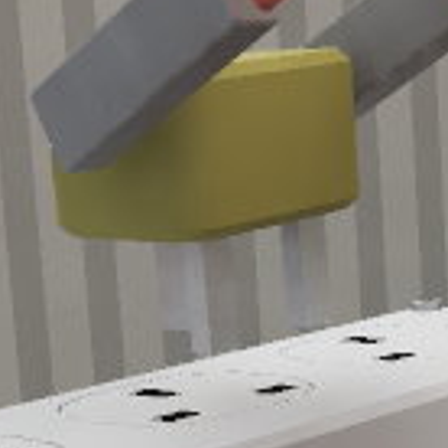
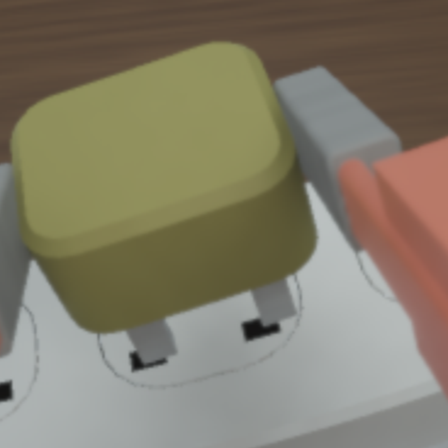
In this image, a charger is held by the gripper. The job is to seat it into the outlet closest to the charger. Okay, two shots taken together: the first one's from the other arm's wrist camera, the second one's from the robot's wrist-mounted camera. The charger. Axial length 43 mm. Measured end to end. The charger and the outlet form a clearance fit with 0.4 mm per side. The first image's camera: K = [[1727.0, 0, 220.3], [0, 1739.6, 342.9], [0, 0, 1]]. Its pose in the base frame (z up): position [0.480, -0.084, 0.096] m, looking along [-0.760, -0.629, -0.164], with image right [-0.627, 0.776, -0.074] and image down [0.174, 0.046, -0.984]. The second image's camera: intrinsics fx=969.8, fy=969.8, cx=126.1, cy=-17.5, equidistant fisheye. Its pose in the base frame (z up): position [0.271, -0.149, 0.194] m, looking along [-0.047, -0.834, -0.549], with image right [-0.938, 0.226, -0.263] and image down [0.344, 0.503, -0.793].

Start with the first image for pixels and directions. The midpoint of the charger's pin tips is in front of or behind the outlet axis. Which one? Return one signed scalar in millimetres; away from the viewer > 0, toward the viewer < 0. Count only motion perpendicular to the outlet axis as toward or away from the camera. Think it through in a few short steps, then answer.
The first image: tip at (220, 334), outlet at (186, 397)
The second image: tip at (207, 292), outlet at (196, 304)
Let g be the gap along the axis, d the offset away from the first image's camera, and s the offset to the right in the first image
s ≈ 6.4 mm
In the first image it looks 9.6 mm out along the axis: 0.98 g + 0.19 d = 9.6
In the second image it looks 2.8 mm across the axis (right is positive): 0.76 d + 0.64 s = 2.8
Solving: g = 10.1 mm, d = -1.7 mm
Final answer: -1.7
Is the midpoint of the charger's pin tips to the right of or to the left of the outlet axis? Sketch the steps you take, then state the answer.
Tip at (220, 334), outlet at (186, 397)
Gap along the axis ≈ 10.1 mm
Pushed straight in, it lands at (225, 396)
Its miss has a component of 39.4 px to the right
Scale that way ≈ 6.16 px/mm
Offset = 39.4 / 6.16 = 6.4 mm
Final answer: right
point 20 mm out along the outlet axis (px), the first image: (176, 274)
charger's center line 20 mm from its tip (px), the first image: (210, 210)
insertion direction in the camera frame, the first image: [0.07, 0.98, 0.16]
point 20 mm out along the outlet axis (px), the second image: (172, 242)
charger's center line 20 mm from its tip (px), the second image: (180, 227)
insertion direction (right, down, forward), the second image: [0.26, 0.79, 0.55]
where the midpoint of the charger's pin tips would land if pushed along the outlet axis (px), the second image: (218, 322)
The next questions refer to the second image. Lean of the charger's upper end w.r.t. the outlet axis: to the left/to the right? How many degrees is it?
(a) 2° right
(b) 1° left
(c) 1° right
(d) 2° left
d
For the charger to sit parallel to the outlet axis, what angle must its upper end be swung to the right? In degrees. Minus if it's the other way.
2
